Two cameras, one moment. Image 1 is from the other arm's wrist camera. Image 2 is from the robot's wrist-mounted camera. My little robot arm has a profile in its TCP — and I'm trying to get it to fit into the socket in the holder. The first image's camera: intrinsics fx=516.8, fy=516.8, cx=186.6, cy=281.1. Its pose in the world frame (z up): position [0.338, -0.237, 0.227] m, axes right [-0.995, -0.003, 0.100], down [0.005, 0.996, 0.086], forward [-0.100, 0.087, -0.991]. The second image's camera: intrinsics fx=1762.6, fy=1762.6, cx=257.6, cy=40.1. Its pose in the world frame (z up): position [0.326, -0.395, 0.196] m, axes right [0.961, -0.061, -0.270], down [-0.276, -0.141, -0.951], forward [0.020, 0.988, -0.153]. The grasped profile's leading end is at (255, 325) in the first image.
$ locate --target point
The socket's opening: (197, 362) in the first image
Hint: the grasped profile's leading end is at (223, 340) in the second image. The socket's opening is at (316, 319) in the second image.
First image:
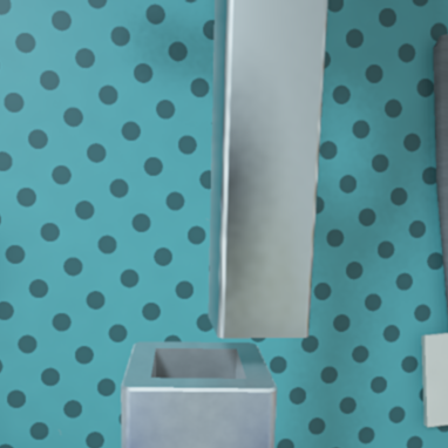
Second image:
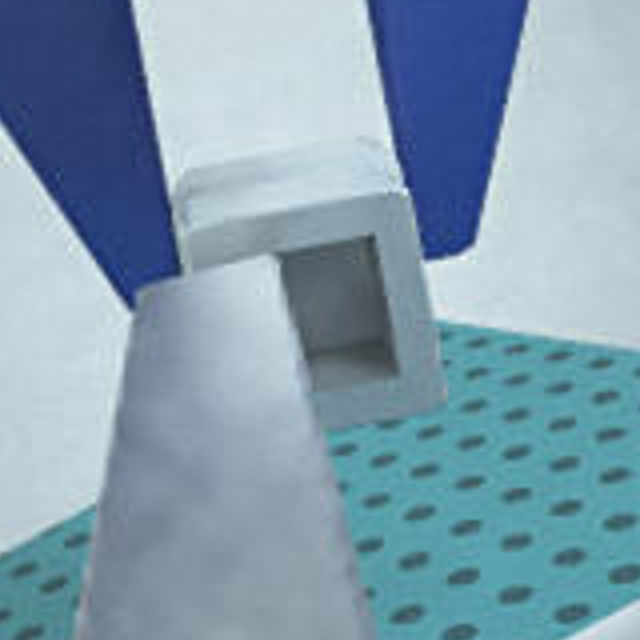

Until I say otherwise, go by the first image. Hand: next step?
Twist the profile 4° clockwise, as seen from its back end. Shift the profile 10.0 mm left. Then guide it straight in.
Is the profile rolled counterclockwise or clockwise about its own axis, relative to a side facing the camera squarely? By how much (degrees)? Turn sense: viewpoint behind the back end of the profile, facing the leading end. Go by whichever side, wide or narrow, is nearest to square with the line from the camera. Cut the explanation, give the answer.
counterclockwise, 12°
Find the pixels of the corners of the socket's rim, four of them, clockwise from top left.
(155, 348), (236, 348), (246, 378), (150, 377)
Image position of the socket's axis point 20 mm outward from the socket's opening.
(199, 250)
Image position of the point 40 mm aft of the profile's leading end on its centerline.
(264, 83)
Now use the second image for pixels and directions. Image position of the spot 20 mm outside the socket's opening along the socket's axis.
(330, 362)
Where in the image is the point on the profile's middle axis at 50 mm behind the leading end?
(232, 488)
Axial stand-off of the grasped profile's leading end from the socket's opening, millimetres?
7.3 mm
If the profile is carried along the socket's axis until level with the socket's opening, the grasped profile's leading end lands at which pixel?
(222, 325)
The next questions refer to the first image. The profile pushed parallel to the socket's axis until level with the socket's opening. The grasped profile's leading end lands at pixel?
(253, 365)
